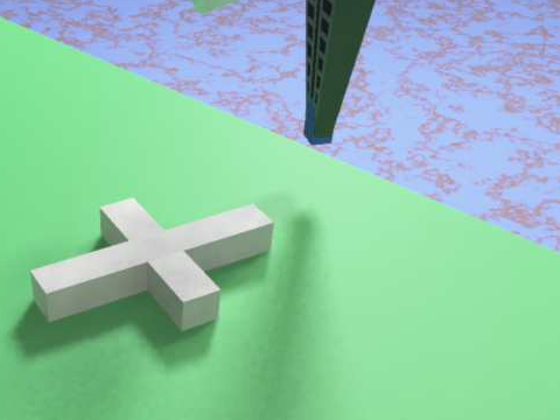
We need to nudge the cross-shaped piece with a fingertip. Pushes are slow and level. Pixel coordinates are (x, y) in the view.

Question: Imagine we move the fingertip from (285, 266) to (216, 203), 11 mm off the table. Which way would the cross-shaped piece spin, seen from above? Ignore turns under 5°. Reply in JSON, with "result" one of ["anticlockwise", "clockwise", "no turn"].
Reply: {"result": "anticlockwise"}
